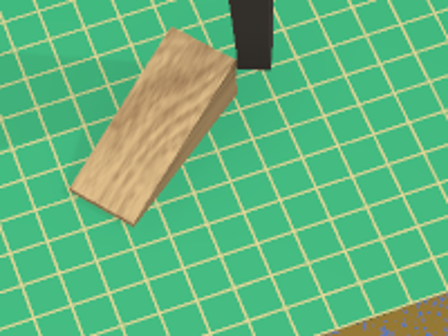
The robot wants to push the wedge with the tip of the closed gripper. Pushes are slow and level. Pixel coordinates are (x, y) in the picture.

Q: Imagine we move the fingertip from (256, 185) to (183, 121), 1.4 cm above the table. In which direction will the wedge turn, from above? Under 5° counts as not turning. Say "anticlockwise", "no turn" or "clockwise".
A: no turn
